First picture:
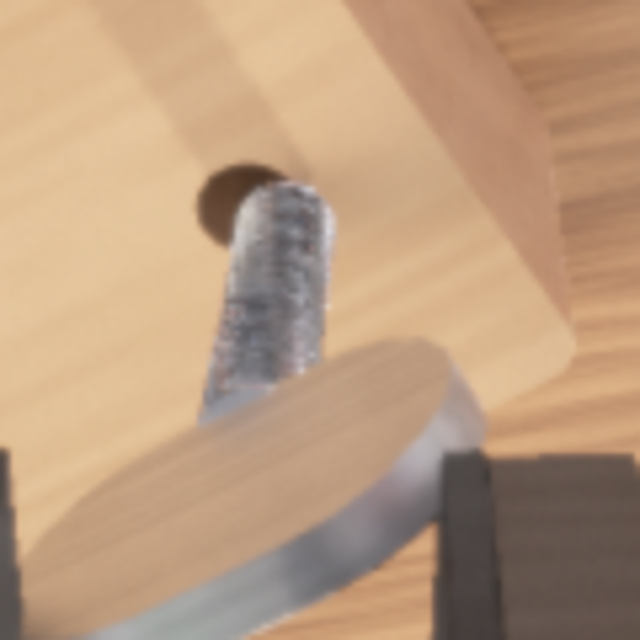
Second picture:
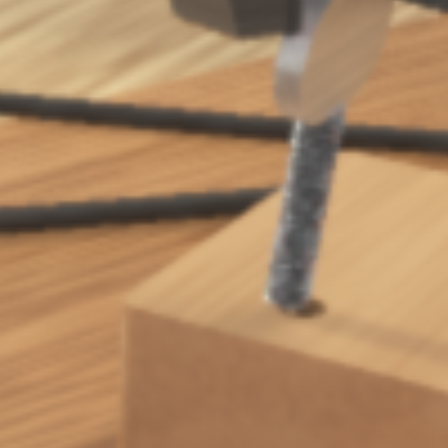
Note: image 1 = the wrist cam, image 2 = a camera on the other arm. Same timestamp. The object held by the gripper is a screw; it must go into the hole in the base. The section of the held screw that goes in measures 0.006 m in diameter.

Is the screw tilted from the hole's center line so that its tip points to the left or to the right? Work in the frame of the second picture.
Left
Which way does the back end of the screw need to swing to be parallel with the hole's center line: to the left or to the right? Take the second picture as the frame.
Left
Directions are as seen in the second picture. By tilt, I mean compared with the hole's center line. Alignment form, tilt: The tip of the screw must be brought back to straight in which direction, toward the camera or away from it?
The tip must be brought back 6° toward the camera.
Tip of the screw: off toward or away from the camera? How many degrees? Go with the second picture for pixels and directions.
Away, 6°
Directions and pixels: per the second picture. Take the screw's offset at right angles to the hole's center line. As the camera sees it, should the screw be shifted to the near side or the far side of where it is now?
the far side
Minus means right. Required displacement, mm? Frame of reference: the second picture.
-2.1 mm
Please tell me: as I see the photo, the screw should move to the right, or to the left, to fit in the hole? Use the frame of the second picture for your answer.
To the right
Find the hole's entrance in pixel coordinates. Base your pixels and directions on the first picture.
[248, 209]
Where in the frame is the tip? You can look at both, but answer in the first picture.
[286, 224]
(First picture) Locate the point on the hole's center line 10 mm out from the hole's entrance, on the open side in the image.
[241, 297]
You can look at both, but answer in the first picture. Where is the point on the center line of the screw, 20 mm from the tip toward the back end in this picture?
[264, 370]
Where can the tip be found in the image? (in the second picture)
[286, 299]
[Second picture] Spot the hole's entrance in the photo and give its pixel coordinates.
[302, 306]
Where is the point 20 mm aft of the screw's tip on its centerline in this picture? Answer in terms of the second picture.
[313, 159]
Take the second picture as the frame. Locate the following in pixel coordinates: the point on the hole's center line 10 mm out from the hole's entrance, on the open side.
[307, 234]
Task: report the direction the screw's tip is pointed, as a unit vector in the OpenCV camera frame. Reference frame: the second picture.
[-0.16, 0.83, 0.53]
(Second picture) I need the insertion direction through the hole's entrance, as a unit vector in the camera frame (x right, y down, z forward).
[-0.06, 0.89, 0.45]
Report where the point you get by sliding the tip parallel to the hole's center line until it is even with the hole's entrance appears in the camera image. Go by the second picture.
[286, 309]
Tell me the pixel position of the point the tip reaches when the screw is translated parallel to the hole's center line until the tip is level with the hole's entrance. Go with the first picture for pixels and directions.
[287, 212]
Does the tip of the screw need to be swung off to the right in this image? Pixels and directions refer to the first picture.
No.
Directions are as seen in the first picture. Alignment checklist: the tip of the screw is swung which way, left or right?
right
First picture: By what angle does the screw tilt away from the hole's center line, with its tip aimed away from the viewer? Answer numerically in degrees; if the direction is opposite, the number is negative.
+8
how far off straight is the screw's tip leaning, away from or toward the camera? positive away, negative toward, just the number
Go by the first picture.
+8°
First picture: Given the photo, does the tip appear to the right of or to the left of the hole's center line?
Right
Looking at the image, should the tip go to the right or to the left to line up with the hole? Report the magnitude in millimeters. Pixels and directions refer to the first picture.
Left, 2.4 mm
